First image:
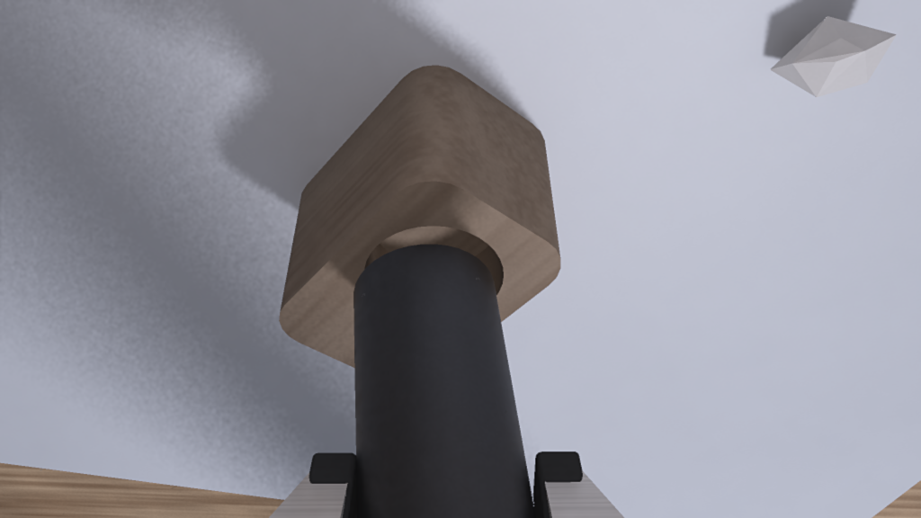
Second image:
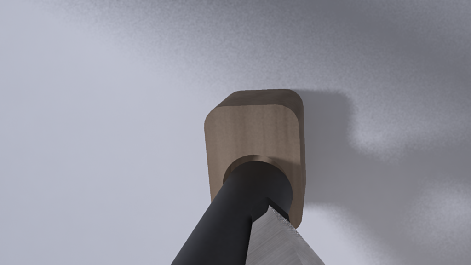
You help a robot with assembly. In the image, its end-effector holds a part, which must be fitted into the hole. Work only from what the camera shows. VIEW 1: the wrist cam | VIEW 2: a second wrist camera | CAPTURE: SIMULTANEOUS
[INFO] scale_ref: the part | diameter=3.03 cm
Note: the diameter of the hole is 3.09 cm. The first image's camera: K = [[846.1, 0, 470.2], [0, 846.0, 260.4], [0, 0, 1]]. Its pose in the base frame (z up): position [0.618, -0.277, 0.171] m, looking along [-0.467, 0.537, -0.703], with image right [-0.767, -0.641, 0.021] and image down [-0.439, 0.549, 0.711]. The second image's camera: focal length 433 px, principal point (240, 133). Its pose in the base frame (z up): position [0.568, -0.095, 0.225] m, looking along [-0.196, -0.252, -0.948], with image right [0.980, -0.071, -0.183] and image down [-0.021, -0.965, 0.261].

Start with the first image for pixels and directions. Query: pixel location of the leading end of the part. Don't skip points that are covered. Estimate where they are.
(424, 295)
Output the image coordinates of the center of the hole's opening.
(434, 277)
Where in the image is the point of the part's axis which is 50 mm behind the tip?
(445, 507)
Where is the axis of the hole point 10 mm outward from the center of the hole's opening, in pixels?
(433, 311)
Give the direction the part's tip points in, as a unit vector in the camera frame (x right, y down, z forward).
[-0.11, -0.70, 0.70]
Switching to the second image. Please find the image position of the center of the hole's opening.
(255, 186)
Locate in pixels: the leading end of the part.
(258, 192)
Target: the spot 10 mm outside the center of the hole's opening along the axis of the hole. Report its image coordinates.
(252, 195)
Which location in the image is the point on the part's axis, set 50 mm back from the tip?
(228, 258)
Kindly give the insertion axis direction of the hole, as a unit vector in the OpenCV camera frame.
[0.18, -0.26, 0.95]
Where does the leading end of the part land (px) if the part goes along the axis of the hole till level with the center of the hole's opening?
(260, 186)
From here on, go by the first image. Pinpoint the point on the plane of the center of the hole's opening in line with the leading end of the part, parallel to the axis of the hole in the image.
(425, 272)
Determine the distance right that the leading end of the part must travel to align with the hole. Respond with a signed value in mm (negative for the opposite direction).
2.0
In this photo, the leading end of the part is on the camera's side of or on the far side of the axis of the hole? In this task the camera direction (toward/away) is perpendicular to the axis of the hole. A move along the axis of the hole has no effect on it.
camera's side
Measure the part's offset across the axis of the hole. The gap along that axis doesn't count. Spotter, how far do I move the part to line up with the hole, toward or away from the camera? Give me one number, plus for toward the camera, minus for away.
-1.5 mm
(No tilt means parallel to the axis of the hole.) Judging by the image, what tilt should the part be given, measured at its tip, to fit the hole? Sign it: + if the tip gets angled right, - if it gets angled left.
5°
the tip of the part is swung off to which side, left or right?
left
